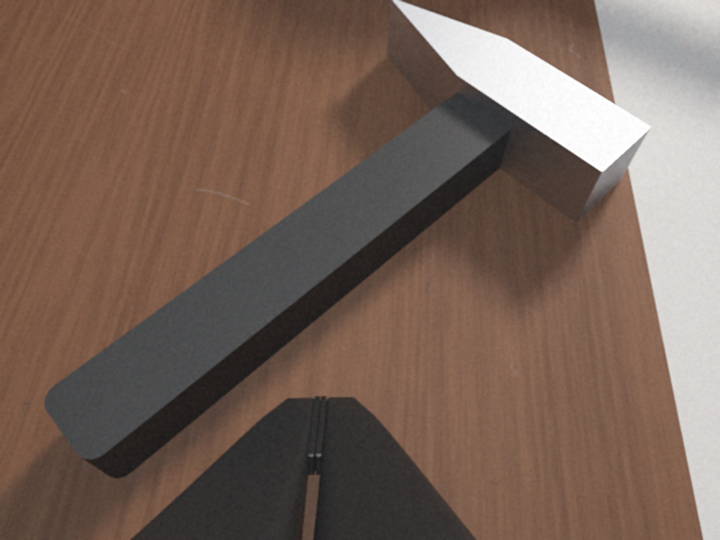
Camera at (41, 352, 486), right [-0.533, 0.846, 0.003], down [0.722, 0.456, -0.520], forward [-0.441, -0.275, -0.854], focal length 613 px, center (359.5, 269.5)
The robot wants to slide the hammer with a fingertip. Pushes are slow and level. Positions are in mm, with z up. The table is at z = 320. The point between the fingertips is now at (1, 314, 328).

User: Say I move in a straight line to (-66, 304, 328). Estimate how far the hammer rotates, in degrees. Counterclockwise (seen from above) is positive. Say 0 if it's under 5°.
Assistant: -9
